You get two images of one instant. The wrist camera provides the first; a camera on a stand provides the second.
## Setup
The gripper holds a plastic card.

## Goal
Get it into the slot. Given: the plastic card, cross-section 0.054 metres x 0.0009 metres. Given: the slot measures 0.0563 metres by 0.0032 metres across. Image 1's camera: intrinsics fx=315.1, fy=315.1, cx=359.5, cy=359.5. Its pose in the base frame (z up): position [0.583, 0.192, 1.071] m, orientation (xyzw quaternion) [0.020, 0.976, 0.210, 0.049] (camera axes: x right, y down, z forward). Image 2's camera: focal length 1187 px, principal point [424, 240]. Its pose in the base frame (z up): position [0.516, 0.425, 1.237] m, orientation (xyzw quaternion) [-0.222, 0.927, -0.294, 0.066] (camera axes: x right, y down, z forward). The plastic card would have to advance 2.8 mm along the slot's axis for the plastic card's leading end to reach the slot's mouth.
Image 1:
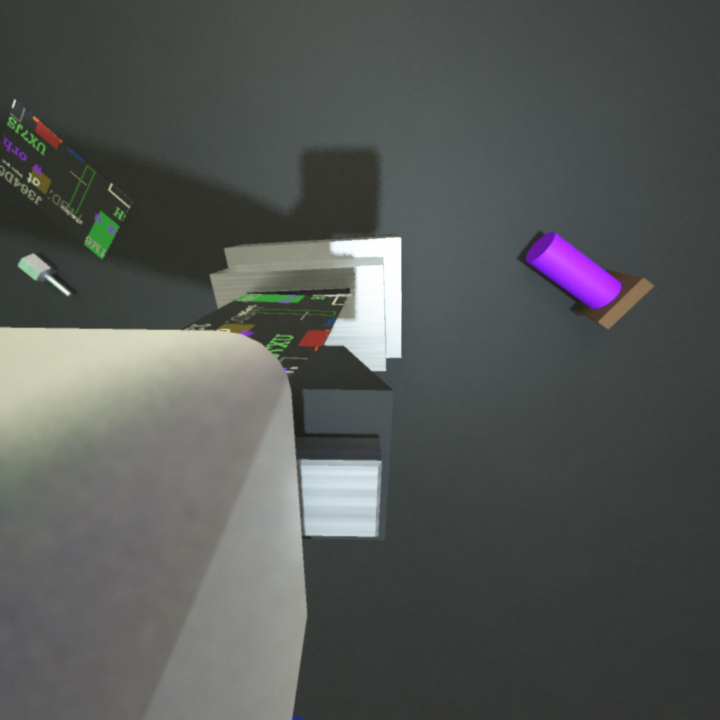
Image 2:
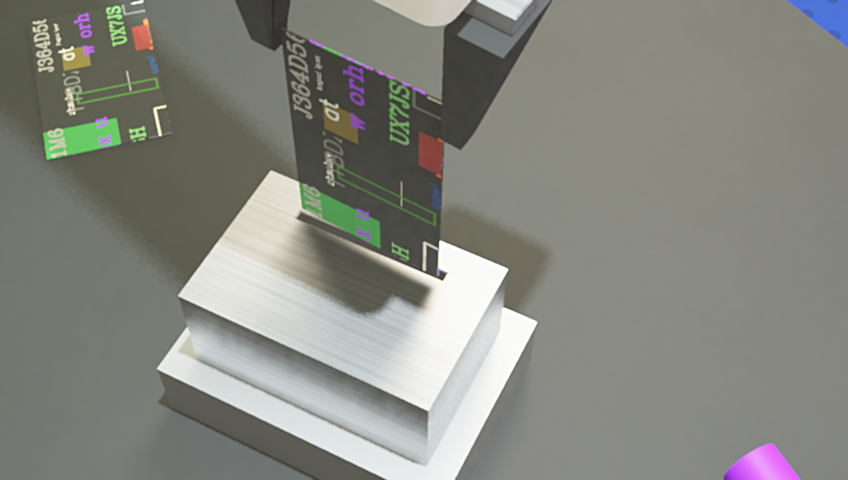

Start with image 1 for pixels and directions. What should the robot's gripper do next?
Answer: Turn the plastic card 4° anticlockwise, as seen from its back end. Then guide it straight in.

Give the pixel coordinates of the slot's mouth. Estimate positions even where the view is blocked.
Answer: [297, 293]

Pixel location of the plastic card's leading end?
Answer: [296, 296]

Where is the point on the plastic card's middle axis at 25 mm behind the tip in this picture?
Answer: [281, 308]

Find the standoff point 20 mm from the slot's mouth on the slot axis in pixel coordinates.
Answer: [286, 302]

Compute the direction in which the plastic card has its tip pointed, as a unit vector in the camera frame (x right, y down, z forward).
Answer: [0.08, -0.41, 0.91]

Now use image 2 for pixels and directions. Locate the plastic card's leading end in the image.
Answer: [368, 241]

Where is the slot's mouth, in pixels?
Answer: [370, 244]

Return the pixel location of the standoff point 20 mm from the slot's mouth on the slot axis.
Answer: [368, 209]

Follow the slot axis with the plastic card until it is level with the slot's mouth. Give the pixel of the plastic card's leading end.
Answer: [369, 246]

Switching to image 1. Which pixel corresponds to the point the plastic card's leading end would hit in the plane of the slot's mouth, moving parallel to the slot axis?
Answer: [297, 294]
